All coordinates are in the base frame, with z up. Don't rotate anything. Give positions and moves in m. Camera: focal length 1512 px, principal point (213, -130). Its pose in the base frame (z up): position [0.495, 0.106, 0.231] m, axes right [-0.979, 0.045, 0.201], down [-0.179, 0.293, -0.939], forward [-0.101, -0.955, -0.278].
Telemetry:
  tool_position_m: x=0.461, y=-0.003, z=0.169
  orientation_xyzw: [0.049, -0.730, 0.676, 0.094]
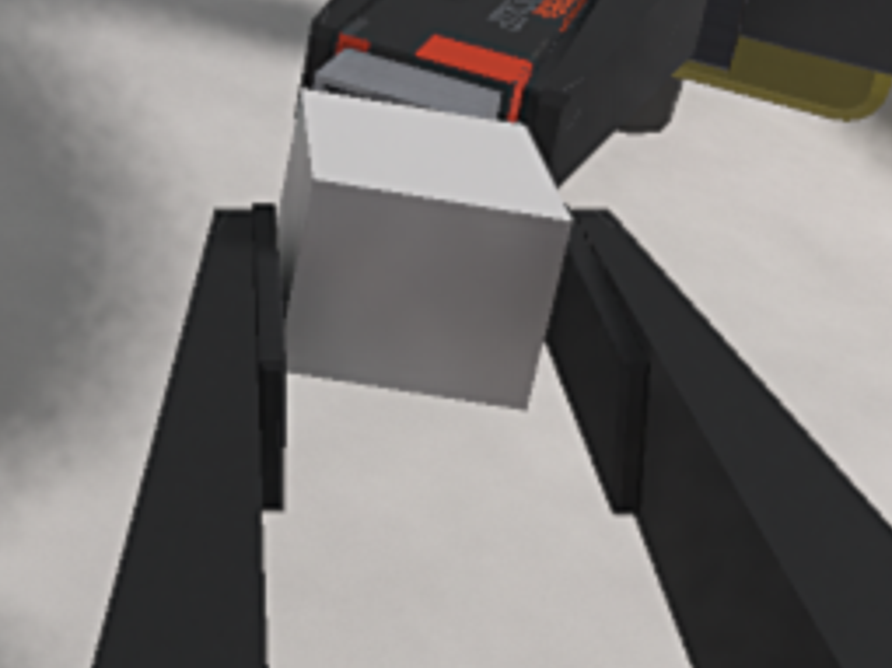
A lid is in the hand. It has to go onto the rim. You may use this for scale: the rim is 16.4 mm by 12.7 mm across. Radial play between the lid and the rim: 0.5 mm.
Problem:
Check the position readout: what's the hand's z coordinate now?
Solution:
0.169
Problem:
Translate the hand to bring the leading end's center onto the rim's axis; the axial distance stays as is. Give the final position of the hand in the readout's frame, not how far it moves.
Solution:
x=0.464, y=-0.005, z=0.167
